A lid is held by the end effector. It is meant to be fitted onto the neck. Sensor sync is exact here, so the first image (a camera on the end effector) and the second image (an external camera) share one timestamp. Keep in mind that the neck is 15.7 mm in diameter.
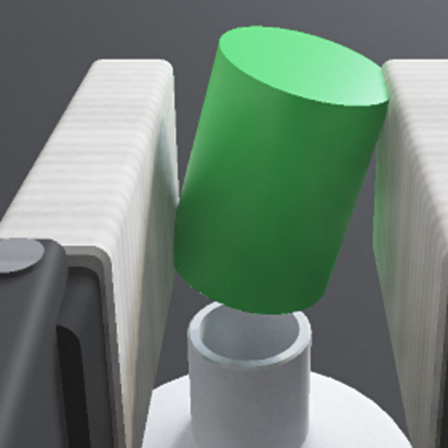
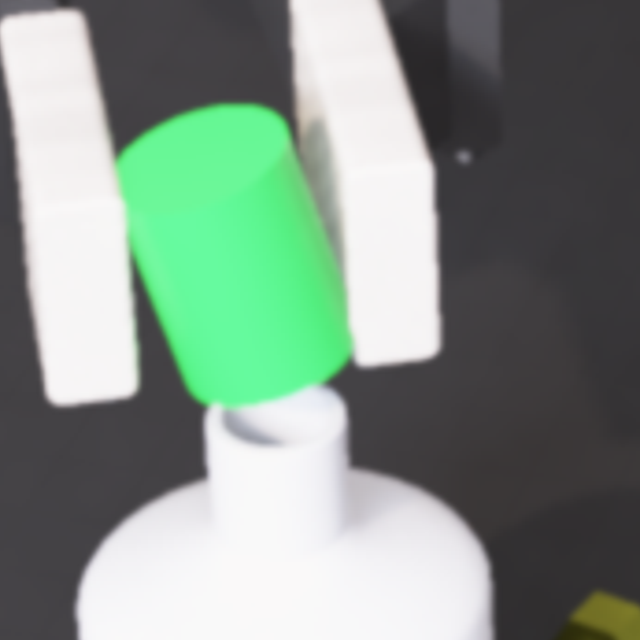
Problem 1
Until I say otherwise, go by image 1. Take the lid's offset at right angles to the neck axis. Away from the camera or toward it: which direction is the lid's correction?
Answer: Toward the camera.

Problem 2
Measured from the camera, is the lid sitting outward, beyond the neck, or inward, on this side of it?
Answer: Outward

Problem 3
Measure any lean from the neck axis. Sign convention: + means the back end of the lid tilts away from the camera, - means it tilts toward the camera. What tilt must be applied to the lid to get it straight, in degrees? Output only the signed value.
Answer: +2
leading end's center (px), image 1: [248, 263]
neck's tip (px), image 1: [249, 328]
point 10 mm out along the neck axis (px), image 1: [248, 260]
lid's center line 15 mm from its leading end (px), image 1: [279, 158]
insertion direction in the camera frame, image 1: [0.00, 0.93, 0.37]
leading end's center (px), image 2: [273, 353]
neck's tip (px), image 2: [276, 415]
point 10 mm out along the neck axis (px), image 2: [271, 343]
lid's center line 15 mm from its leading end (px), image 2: [232, 248]
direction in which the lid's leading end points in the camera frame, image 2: [0.22, 0.83, 0.52]
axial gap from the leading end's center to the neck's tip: 9.1 mm
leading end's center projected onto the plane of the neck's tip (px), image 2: [277, 419]
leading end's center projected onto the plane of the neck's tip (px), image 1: [248, 324]

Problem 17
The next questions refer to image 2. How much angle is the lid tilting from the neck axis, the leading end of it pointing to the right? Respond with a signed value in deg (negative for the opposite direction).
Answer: +15

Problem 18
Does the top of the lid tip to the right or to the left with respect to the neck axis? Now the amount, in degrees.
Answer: left, 15°
